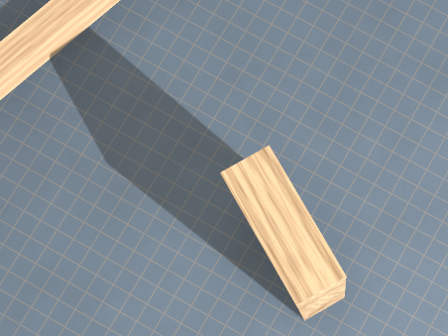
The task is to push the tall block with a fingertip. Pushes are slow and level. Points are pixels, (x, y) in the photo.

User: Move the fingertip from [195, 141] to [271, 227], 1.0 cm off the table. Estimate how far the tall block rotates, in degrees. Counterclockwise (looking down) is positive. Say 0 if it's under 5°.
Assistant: 0
